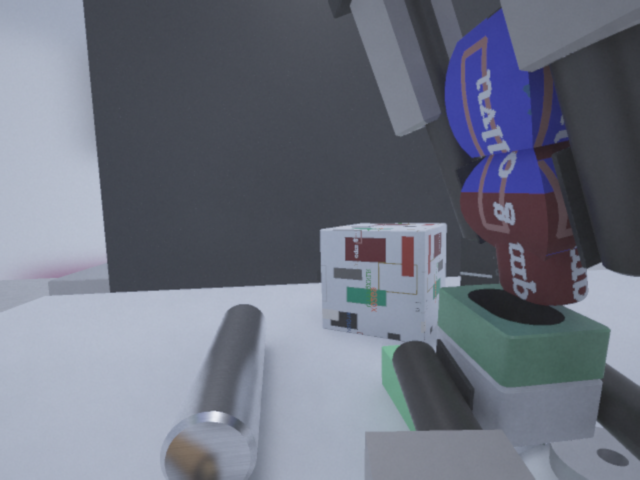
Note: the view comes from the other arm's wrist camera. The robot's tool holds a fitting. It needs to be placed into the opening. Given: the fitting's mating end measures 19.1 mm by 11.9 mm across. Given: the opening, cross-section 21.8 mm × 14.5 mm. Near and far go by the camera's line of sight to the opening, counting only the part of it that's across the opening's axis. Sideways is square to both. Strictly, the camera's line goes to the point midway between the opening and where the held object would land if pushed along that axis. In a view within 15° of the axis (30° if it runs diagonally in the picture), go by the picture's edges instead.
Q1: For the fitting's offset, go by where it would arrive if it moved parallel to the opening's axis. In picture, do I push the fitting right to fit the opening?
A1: No
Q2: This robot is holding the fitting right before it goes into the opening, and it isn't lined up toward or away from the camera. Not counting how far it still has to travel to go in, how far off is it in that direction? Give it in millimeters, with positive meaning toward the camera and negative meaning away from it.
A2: -4 mm
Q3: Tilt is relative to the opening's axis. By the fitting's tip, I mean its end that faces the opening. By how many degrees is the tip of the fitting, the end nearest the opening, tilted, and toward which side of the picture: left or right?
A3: 10° to the right
